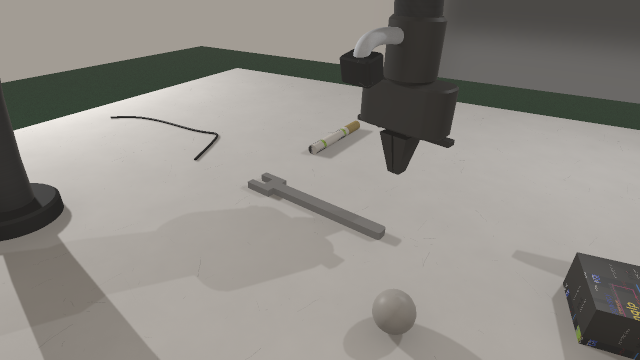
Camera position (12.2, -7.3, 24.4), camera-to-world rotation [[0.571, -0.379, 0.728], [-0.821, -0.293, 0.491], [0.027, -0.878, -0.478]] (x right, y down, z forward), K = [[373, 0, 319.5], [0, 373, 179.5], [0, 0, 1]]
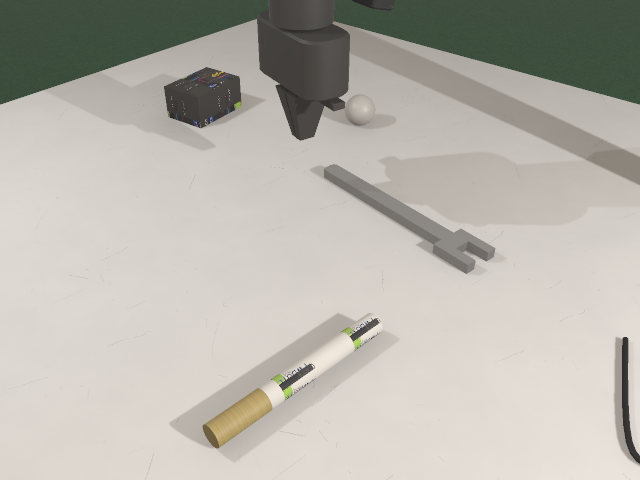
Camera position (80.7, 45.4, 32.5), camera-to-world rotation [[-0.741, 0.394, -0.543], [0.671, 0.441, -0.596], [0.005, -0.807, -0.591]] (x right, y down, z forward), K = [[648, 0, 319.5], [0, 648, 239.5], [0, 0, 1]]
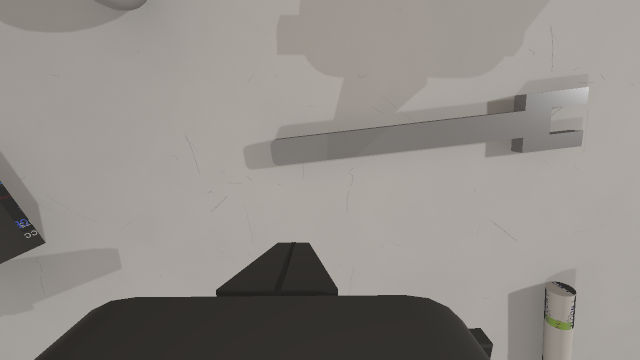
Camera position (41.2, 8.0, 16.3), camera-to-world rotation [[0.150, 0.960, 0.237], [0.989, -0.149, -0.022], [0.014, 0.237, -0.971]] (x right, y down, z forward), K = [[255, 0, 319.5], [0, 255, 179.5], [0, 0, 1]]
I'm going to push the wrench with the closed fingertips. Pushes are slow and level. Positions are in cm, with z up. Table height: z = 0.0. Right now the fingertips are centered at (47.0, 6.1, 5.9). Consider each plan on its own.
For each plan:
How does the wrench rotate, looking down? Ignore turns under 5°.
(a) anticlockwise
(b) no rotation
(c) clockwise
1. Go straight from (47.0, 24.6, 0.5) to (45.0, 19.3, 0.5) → b
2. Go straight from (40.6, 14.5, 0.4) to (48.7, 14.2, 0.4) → a
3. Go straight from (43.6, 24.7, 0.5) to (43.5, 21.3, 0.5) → b
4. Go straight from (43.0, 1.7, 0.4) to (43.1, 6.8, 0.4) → b
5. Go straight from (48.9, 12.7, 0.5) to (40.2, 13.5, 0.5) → c
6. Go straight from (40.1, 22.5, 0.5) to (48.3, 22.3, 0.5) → c
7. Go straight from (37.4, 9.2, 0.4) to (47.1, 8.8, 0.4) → a
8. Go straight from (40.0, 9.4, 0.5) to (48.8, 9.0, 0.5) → a
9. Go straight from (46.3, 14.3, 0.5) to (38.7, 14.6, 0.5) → c
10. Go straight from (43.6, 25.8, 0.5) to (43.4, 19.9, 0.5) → b
